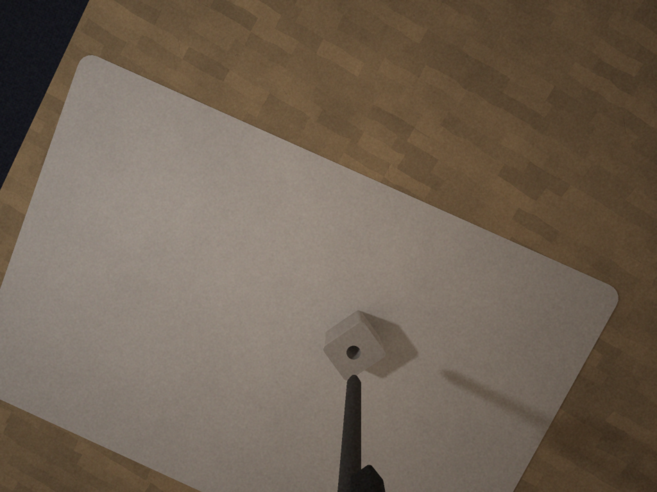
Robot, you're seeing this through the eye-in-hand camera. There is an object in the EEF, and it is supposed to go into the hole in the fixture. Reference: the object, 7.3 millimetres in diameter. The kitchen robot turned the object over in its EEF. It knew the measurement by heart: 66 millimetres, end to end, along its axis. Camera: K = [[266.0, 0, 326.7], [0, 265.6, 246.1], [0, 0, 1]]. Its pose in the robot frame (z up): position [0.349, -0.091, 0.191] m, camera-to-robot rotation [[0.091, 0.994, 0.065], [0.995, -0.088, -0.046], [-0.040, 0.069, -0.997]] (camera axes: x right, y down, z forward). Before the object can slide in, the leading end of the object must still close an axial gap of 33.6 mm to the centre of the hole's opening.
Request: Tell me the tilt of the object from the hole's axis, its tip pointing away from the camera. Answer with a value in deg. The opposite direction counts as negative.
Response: -3.1

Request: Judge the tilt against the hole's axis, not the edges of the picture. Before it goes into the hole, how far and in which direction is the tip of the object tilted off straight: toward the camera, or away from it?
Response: 3.1° toward the camera

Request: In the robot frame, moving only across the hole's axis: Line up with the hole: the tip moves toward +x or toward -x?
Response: +x

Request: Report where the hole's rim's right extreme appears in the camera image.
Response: (360, 351)

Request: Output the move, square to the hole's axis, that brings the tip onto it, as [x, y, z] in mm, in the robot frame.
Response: [2.6, 1.4, 0.0]

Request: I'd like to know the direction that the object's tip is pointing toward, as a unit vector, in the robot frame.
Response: [-0.06, 0.09, -0.99]

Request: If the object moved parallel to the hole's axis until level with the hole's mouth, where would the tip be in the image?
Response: (351, 348)

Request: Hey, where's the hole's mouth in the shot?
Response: (353, 352)

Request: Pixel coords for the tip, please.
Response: (354, 378)

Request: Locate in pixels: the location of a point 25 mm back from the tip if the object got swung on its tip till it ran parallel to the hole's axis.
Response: (357, 411)

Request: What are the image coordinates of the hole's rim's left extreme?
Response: (346, 353)

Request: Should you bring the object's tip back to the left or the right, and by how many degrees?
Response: The left, 5.4°

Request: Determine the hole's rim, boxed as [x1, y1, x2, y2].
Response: [346, 345, 360, 359]

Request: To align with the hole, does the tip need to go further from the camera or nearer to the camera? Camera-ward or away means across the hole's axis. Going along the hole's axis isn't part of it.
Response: Further
